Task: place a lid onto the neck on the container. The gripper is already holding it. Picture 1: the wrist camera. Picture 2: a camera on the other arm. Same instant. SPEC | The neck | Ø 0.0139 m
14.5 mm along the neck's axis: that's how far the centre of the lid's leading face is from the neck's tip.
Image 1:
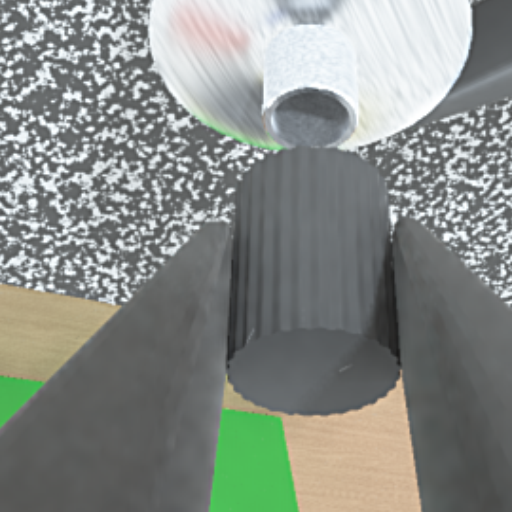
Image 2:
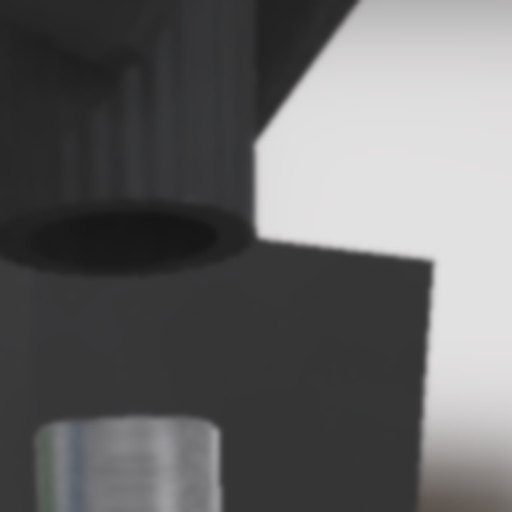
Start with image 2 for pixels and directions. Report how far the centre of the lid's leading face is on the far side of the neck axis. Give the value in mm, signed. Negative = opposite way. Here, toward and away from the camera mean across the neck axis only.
0.0
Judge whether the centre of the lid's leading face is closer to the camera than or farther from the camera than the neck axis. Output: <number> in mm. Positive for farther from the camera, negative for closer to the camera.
0.0
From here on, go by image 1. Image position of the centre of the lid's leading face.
x=311, y=197
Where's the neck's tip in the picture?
x=310, y=121
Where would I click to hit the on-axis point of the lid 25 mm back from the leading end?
x=313, y=356
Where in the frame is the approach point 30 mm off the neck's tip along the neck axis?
x=312, y=291
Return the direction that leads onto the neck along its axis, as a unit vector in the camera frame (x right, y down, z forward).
[0.01, -0.79, 0.61]
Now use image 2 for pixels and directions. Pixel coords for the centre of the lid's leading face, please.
x=122, y=240
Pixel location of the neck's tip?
x=126, y=431
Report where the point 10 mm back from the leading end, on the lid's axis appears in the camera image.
x=119, y=108
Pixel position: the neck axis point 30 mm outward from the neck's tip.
x=117, y=35
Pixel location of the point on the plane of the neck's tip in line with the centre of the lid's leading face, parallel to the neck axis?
x=126, y=431
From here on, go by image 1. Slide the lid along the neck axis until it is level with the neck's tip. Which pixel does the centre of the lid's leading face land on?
x=310, y=121
